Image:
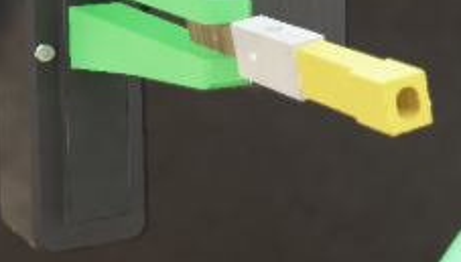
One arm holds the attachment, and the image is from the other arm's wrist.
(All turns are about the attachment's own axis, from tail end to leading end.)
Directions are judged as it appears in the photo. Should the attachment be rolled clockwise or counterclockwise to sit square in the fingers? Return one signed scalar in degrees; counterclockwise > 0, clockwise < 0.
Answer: -9
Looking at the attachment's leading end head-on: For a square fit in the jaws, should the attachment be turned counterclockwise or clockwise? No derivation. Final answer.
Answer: Clockwise
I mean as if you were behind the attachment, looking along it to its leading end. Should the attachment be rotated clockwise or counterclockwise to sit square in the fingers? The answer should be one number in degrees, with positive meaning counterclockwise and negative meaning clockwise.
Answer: 9
